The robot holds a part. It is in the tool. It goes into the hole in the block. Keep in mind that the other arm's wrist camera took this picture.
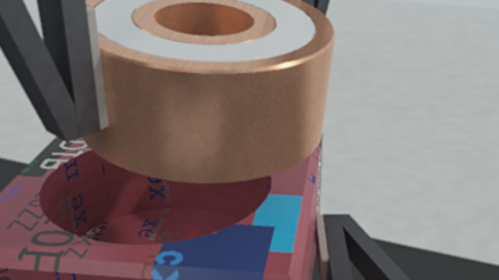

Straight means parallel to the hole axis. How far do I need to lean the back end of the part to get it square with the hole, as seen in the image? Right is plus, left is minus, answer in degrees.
-4°
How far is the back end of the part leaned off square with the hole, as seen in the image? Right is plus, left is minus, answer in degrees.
4°
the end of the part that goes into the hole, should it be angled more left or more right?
right
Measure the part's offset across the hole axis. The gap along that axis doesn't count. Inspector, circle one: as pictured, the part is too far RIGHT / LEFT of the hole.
Right
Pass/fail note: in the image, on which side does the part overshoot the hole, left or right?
Right
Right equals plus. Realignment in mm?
-7 mm
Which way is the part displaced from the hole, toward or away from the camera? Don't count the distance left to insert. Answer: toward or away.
toward
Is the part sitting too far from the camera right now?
No
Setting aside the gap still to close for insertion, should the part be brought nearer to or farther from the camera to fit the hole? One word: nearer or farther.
farther
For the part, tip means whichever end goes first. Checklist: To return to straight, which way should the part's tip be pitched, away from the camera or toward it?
The tip should be pitched 5° toward the camera.
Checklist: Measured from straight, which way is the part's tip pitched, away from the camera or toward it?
The tip is pitched 5° away from the camera.
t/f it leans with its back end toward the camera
true
